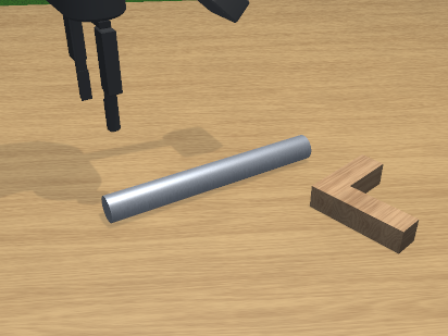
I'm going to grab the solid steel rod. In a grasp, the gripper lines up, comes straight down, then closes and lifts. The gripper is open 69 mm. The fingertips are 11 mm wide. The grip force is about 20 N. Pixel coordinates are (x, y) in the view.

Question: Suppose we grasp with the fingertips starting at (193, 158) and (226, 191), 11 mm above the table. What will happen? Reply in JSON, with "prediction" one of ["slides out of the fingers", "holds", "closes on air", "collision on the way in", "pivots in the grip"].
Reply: {"prediction": "holds"}
